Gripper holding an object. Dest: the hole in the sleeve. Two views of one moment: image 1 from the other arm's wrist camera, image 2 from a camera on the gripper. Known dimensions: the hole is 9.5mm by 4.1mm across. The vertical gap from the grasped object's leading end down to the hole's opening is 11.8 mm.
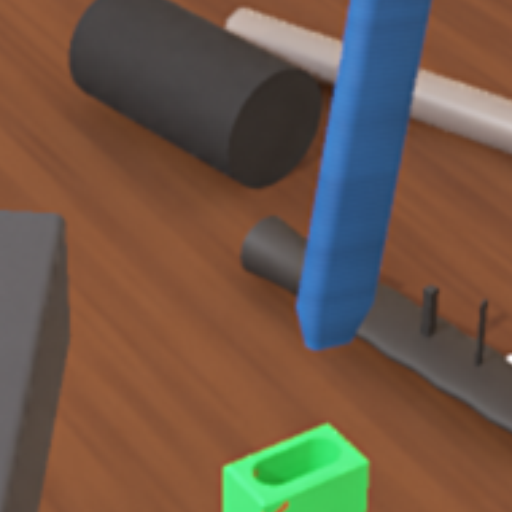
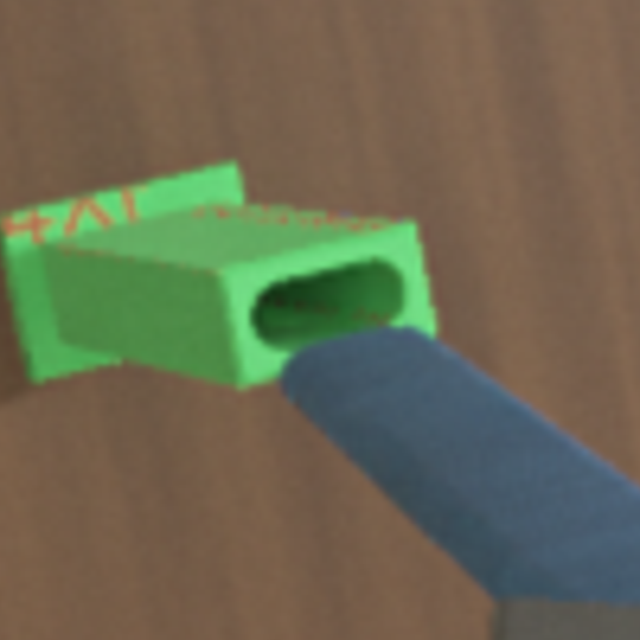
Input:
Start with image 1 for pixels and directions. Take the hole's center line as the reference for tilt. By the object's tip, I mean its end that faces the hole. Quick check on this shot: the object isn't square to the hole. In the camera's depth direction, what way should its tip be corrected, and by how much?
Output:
Away from the camera, 8°

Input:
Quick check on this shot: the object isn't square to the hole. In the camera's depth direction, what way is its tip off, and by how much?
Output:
Toward the camera, 8°

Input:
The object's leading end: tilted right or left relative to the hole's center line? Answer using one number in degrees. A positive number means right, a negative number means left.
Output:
-7

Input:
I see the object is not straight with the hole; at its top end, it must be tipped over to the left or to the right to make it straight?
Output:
It must be tipped to the left.

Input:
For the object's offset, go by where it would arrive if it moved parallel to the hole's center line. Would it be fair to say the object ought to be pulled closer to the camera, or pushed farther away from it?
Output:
pulled

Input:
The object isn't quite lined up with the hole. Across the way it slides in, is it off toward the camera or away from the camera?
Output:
away

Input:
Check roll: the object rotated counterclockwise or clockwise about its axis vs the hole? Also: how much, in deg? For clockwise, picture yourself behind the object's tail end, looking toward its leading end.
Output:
Counterclockwise, 2 degrees

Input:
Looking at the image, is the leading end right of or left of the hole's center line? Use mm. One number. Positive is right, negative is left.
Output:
3

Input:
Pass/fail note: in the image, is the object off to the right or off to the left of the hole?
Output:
Off to the right
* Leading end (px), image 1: (328, 342)
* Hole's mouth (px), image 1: (296, 461)
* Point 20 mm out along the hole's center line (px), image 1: (302, 288)
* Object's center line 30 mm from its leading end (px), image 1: (383, 43)
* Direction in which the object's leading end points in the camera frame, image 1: [-0.15, 0.91, 0.38]
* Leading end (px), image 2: (342, 353)
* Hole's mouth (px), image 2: (329, 304)
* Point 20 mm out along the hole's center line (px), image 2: (464, 327)
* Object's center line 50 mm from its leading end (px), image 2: (565, 540)
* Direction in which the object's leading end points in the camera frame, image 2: [-0.16, -0.16, 0.97]
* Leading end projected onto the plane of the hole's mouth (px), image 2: (268, 338)
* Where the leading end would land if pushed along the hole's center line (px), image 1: (324, 441)

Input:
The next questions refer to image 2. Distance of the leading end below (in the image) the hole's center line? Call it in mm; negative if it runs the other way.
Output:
2

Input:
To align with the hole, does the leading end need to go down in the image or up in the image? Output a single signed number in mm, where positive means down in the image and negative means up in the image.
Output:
-2

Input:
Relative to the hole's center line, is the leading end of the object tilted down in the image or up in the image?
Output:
Up
